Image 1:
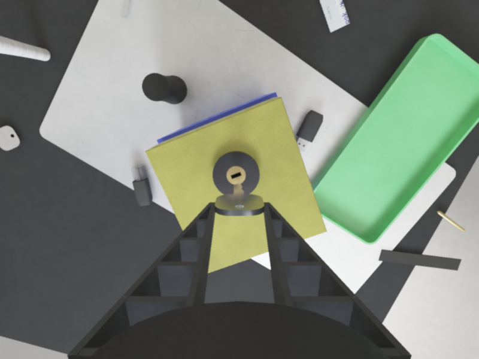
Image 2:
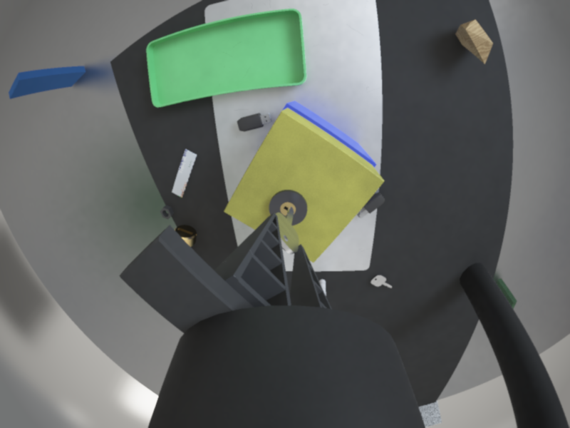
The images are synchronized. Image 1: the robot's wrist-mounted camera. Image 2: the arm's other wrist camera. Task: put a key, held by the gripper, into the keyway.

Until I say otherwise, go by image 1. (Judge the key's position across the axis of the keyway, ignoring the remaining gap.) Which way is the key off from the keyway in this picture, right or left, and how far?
Right, 1.7 mm
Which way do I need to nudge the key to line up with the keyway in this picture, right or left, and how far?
Left, 1.7 mm
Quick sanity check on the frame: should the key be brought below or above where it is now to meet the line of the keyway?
Above
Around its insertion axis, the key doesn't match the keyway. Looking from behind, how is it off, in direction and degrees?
Clockwise by 21.3°
